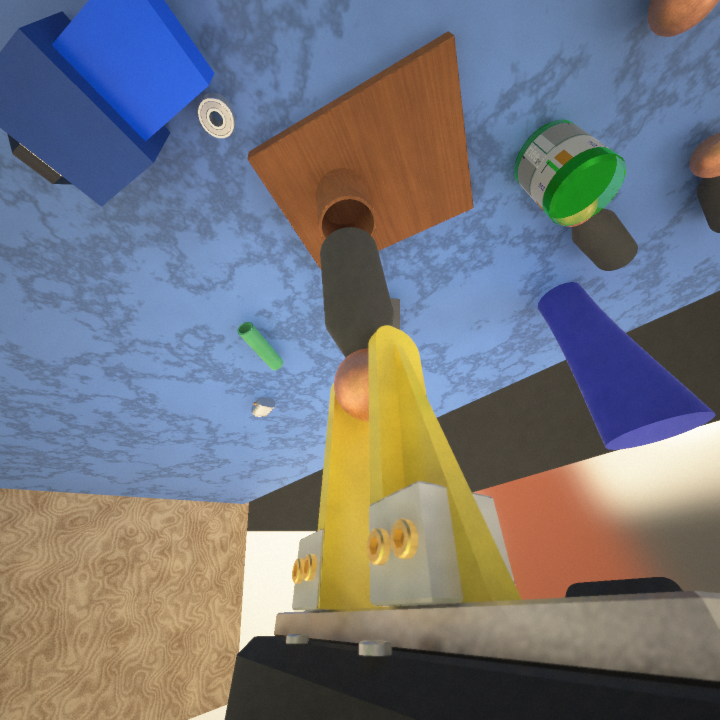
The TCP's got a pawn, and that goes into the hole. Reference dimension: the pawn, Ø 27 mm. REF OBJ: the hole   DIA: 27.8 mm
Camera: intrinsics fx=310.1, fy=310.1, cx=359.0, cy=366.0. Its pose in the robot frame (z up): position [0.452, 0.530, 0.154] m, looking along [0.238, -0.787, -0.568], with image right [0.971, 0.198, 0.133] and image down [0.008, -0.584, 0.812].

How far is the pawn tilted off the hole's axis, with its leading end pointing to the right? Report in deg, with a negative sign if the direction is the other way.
+1
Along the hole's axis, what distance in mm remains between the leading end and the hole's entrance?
28.7 mm
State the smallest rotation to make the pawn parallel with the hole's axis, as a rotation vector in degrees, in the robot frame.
[0, 1, 0]
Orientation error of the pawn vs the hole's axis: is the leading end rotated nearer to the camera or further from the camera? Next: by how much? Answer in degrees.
further, 1 degree
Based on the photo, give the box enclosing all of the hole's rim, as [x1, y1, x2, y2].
[322, 199, 373, 248]
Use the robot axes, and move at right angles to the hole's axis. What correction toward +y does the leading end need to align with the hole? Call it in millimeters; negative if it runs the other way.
-2.5
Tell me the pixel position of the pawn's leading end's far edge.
(353, 275)
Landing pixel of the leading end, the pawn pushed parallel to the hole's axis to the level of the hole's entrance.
(342, 220)
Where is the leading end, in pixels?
(348, 253)
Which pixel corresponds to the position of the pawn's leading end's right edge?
(376, 248)
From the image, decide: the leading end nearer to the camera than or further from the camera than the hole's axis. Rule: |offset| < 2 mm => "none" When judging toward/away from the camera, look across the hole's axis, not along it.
nearer
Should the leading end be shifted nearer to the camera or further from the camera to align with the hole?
further
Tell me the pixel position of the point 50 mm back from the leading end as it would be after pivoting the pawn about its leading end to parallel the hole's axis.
(363, 334)
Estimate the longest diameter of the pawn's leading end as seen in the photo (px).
55 px
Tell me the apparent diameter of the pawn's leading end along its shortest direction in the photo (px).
48 px
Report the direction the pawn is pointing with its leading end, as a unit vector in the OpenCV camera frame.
[-0.12, -0.81, 0.58]
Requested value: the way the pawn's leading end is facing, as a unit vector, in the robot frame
[0.02, -0.01, -1.00]
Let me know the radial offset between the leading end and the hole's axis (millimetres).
4.2 mm
